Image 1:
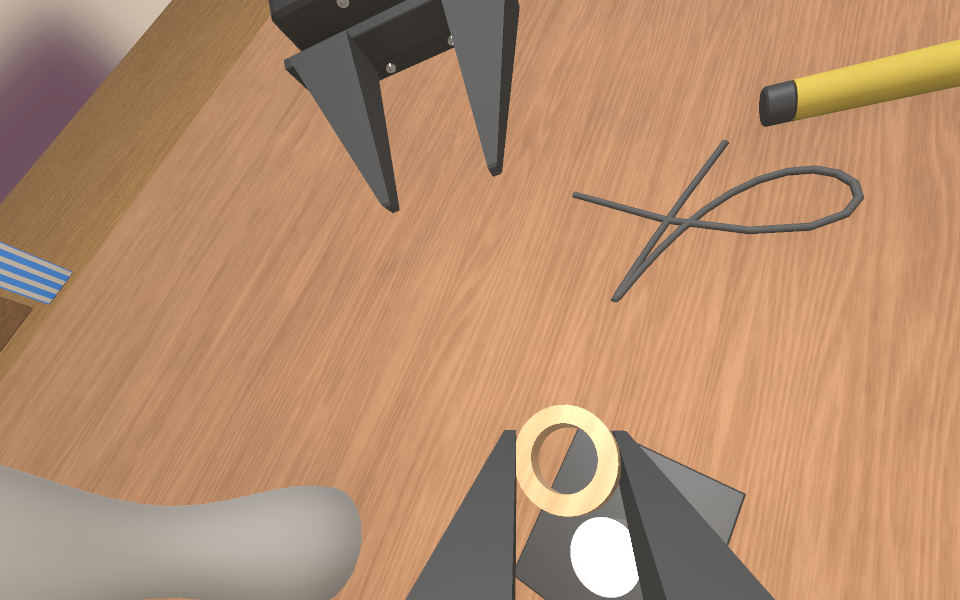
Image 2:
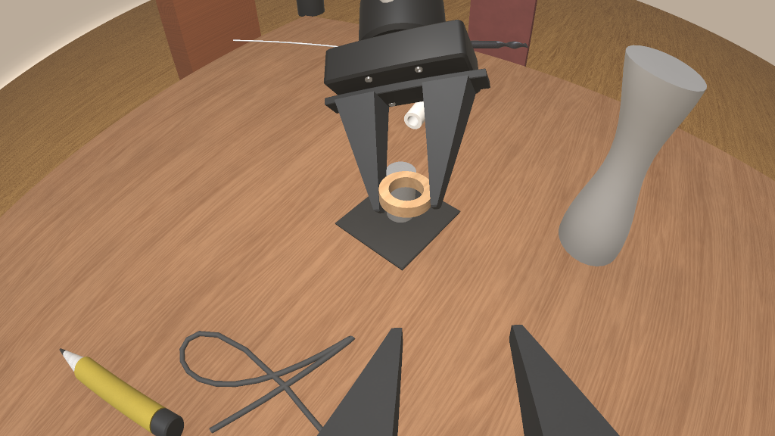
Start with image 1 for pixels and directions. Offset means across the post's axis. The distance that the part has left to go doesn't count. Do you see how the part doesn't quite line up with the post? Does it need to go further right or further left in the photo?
It needs to go further right.
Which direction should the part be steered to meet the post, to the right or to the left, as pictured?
It should be steered to the right.
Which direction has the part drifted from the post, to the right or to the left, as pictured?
It has drifted to the left.
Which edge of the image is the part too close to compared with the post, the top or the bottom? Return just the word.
top
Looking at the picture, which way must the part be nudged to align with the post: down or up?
Down
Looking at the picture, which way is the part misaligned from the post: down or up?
Up
